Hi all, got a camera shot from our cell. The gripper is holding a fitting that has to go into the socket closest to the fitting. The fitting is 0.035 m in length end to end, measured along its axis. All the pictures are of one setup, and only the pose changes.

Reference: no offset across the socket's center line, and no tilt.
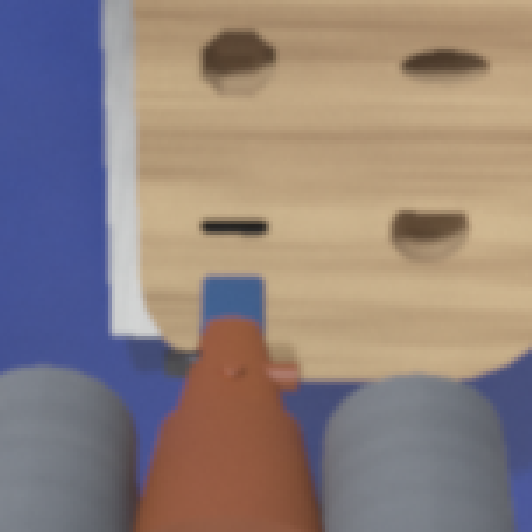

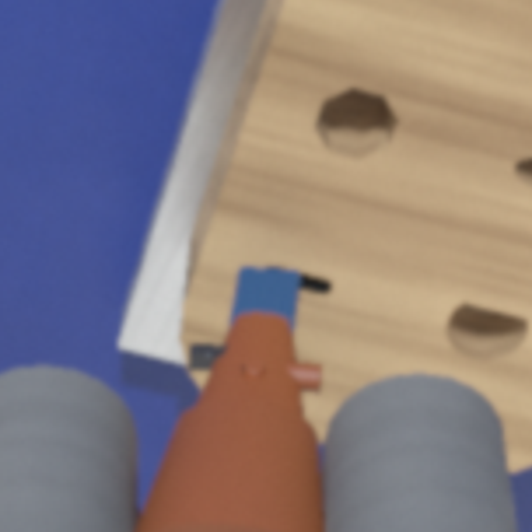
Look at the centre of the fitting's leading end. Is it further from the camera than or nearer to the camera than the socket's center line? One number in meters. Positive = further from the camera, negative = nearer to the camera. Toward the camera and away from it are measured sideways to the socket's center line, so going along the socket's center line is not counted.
-0.001

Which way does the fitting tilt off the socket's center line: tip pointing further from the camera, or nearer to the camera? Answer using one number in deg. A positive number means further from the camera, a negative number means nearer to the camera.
-1.6

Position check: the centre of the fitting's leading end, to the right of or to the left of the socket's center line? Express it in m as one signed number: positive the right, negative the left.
-0.002

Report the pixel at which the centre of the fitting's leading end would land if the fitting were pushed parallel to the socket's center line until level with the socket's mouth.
[269, 270]

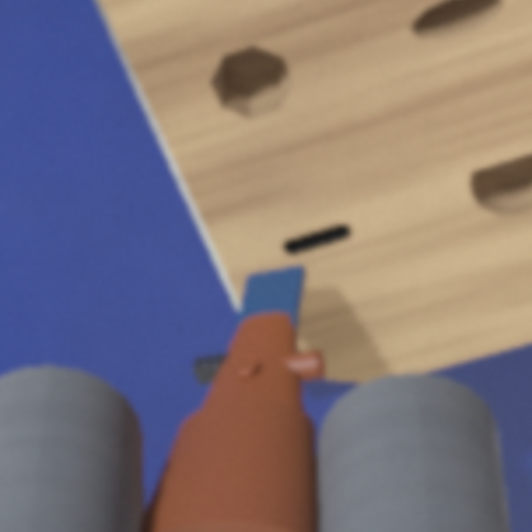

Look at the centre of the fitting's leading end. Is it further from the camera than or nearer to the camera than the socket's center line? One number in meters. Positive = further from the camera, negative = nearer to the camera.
0.001

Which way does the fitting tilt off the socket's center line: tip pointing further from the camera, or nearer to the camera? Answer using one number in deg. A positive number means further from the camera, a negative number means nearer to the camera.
-2.0

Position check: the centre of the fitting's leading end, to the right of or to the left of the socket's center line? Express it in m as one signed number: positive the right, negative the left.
-0.004

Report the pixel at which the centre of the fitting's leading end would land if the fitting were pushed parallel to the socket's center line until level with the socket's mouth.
[276, 252]

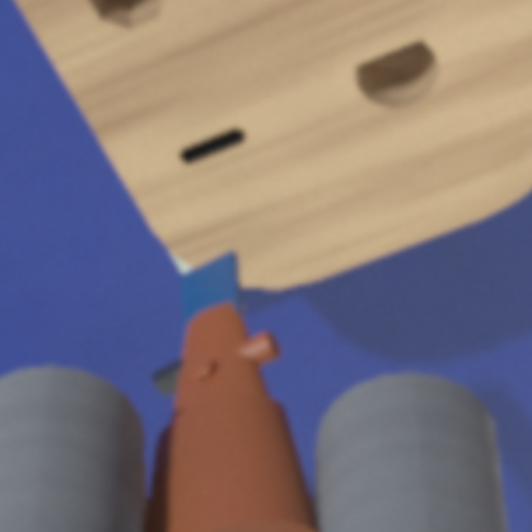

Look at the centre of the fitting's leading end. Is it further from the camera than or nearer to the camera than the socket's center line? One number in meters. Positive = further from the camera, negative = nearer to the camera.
0.005

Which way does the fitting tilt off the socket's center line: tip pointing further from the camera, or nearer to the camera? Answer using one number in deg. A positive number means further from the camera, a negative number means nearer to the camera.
-3.4

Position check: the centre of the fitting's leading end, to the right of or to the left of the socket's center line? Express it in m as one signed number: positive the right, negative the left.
0.000

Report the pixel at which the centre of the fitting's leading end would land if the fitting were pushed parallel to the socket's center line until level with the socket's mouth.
[210, 198]

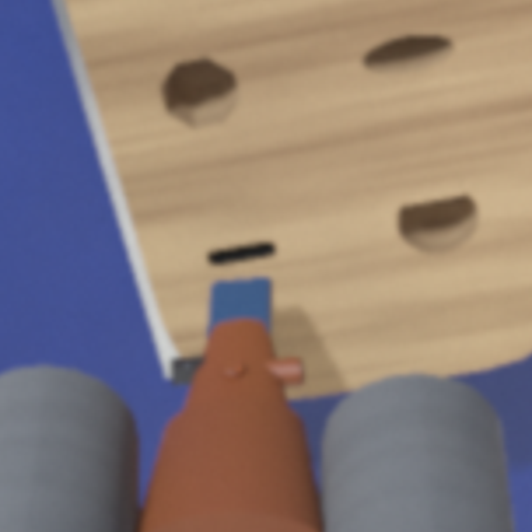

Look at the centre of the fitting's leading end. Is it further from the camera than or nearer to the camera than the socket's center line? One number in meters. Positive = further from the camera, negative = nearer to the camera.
0.000

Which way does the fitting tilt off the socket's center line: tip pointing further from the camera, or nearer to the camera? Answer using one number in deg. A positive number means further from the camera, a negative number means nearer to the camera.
0.9

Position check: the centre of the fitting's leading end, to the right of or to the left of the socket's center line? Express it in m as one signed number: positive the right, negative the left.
0.000

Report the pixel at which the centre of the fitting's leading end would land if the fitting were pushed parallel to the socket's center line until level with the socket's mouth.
[242, 255]

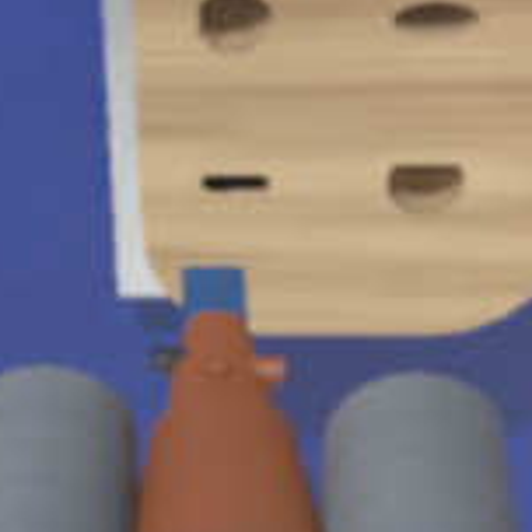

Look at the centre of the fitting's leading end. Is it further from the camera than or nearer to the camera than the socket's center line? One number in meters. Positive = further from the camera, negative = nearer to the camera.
0.000

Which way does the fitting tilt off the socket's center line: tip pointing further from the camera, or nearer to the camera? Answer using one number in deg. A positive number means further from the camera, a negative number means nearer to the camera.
-2.4

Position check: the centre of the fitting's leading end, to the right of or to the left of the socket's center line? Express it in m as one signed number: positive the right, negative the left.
-0.002

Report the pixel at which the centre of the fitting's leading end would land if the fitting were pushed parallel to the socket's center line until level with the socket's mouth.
[215, 181]

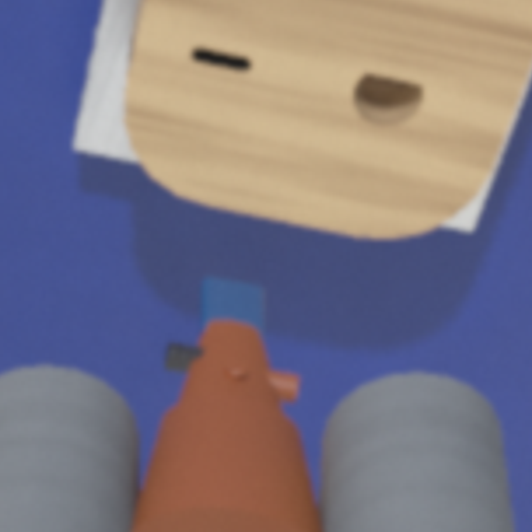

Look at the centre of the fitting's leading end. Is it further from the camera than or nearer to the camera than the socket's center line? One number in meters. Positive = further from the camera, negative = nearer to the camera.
0.000

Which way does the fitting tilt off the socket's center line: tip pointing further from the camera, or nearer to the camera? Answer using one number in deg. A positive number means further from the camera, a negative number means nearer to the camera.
1.8

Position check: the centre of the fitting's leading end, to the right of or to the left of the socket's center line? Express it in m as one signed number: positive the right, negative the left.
0.002

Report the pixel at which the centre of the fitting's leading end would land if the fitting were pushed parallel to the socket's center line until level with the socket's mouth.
[238, 64]

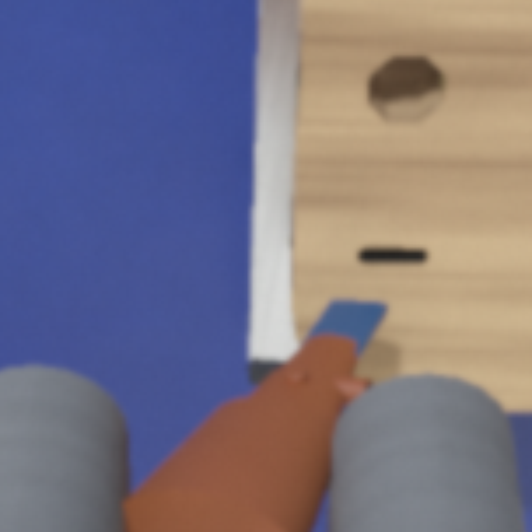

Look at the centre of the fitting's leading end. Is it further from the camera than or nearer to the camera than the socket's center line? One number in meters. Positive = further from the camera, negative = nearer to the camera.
0.002

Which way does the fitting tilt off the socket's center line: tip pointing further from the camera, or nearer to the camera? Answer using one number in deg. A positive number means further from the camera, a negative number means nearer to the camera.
6.4

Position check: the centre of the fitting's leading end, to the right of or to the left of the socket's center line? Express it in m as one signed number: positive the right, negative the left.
-0.003

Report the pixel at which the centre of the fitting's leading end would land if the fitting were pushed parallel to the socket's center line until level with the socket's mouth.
[358, 274]
